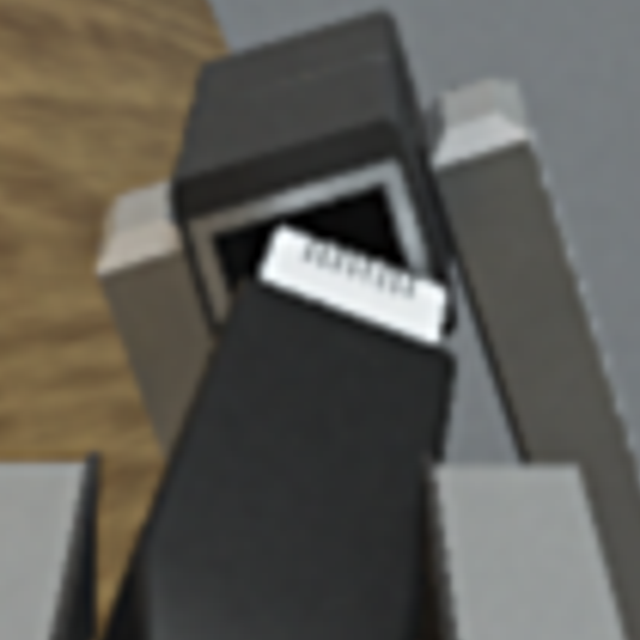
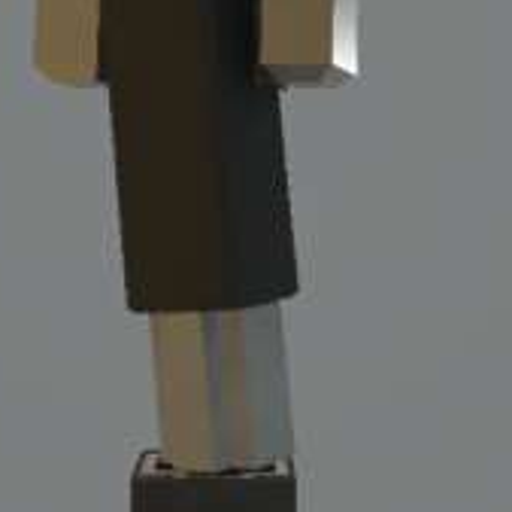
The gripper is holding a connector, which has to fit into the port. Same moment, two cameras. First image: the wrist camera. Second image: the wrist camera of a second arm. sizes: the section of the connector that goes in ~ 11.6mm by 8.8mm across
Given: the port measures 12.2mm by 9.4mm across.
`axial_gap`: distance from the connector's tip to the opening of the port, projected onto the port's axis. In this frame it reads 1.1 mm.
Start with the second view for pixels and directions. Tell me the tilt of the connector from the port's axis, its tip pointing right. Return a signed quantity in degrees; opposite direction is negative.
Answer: 6
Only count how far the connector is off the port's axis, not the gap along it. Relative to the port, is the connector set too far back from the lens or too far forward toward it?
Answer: Too far forward toward the lens, 3 mm.
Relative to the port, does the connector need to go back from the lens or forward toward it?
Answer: Back from the lens, 3 mm.
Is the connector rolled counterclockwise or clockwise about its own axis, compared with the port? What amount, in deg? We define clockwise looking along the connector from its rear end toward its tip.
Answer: clockwise, 36°
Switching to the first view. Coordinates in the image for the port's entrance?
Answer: (312, 258)
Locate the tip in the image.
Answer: (346, 303)
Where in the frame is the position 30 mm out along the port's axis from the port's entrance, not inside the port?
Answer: (299, 443)
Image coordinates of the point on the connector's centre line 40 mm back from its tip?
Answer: (264, 604)
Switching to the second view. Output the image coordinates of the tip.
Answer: (228, 460)
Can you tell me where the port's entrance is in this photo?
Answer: (214, 464)
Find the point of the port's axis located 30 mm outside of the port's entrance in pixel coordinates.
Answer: (215, 164)
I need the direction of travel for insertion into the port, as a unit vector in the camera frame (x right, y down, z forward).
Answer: [0.00, 0.99, -0.13]
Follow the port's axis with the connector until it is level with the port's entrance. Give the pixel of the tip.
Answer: (228, 471)
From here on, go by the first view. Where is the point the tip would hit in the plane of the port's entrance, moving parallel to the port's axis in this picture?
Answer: (346, 297)
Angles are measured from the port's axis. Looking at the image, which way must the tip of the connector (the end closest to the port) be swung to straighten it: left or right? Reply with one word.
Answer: left
